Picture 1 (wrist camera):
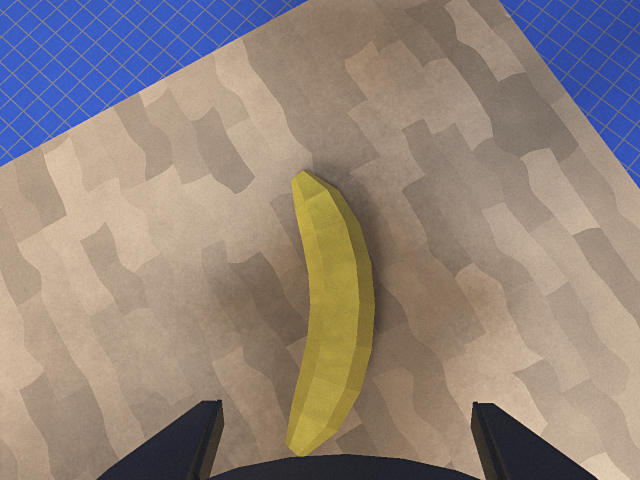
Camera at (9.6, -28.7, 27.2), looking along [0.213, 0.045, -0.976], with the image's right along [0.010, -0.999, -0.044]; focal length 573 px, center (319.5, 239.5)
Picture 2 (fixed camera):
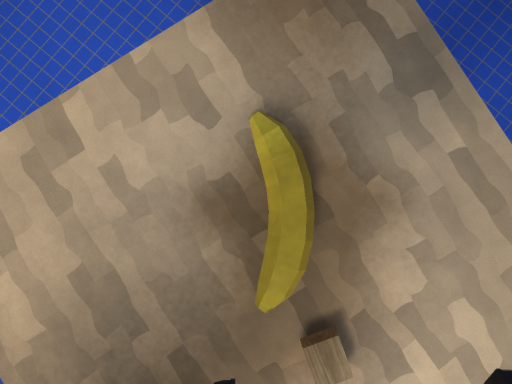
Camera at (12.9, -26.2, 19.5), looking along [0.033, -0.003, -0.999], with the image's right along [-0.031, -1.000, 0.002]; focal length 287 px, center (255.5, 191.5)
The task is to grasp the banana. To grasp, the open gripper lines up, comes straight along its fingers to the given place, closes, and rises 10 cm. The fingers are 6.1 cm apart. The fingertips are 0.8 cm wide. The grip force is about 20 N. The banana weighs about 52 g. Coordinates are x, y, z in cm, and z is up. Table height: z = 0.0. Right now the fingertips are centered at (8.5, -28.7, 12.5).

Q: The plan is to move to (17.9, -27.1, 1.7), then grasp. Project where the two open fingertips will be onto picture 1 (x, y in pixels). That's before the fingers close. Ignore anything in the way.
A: (245, 183) and (376, 182)

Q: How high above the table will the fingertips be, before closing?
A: 1.7 cm

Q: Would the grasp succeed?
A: No.

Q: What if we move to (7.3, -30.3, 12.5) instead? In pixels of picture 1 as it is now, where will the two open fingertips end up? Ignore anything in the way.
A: (288, 464) and (544, 467)

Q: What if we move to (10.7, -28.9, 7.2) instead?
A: (263, 333) and (441, 334)

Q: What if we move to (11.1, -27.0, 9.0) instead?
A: (196, 316) and (388, 316)

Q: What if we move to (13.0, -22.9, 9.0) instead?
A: (78, 259) and (262, 258)

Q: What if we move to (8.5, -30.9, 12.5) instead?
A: (312, 413) and (563, 415)

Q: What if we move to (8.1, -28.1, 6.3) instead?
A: (242, 407) and (416, 409)

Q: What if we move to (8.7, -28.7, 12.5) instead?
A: (223, 403) and (471, 405)

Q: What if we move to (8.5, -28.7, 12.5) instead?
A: (222, 411) and (472, 414)
